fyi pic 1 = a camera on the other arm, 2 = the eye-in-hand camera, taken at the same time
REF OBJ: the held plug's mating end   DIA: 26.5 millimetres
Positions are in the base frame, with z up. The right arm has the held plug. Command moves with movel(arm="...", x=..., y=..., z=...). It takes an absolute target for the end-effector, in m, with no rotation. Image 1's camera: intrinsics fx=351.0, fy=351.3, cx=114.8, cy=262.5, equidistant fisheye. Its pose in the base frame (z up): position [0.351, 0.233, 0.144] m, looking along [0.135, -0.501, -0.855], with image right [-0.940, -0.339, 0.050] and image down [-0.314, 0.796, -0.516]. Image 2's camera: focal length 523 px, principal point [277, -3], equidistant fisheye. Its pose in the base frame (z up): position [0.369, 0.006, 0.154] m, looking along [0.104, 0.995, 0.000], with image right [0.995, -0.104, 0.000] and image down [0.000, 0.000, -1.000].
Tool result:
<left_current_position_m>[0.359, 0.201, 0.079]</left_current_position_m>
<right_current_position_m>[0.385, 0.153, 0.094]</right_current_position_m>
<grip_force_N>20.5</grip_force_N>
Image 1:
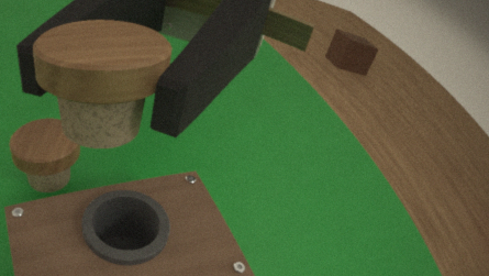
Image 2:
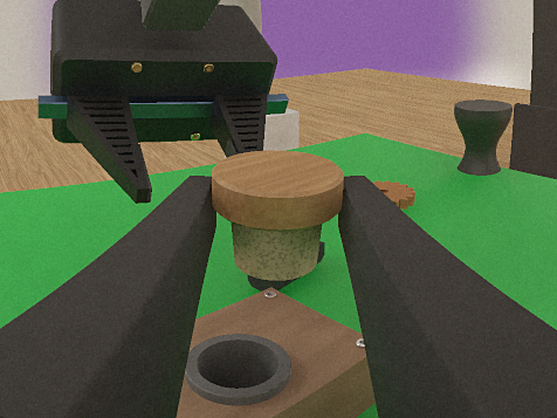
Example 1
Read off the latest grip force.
20.5 N

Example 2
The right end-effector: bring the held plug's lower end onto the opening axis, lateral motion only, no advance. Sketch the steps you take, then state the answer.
Now at [0.385, 0.153, 0.094]
Move by [-0.012, 0.002, 0.000]
x: 0.385 - 0.012 = 0.373
y: 0.153 + 0.002 = 0.155
z: 0.094 + 0.000 = 0.094
Final answer: movel(arm="right", x=0.373, y=0.155, z=0.094)
